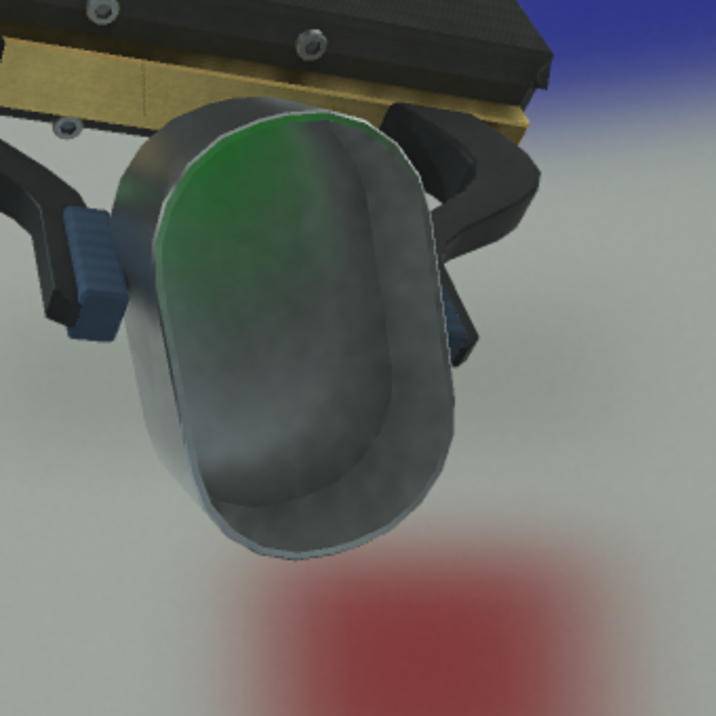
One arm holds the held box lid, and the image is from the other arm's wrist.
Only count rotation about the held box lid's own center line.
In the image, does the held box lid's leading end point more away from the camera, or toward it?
toward
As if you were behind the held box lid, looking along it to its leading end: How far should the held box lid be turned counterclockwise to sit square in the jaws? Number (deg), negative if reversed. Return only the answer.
21
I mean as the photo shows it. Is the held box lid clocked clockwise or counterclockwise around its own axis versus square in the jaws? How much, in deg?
counterclockwise, 21 degrees
